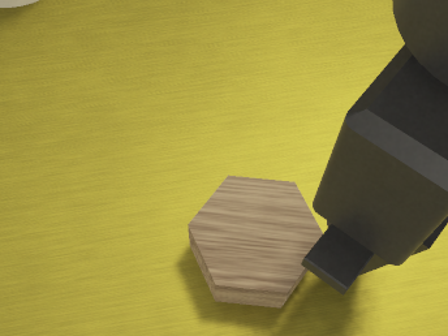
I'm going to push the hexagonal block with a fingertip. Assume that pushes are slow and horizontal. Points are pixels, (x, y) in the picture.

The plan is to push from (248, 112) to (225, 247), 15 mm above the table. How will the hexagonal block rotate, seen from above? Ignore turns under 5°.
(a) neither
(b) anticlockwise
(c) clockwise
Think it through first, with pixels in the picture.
In the picture, it goes mostly down.
The center of mass is at (254, 242).
The push's line passes left of the center of mass.
Pushing down, left of the center of mass, turns it counterclockwise.
Answer: b
